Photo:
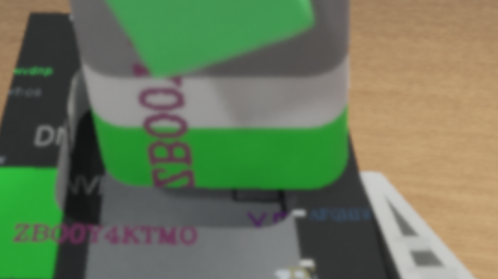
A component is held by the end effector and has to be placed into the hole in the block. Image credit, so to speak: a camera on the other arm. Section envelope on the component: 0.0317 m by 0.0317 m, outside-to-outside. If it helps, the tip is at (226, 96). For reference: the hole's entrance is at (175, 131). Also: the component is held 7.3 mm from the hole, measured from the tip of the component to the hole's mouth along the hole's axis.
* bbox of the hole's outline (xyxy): [47, 56, 303, 229]
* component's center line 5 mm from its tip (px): (223, 70)
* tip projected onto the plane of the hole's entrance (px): (224, 134)
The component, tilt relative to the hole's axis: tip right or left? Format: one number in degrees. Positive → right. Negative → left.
6
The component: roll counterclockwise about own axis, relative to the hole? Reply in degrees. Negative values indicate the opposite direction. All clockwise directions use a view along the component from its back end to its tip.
-5
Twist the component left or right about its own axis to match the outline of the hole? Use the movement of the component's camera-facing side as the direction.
right
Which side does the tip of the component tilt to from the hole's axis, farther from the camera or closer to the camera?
farther
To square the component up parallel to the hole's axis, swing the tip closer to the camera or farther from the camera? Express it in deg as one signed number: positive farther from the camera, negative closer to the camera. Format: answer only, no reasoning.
-4
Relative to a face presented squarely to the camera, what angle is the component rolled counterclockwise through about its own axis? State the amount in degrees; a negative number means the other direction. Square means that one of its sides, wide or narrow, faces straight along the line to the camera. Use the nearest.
-6
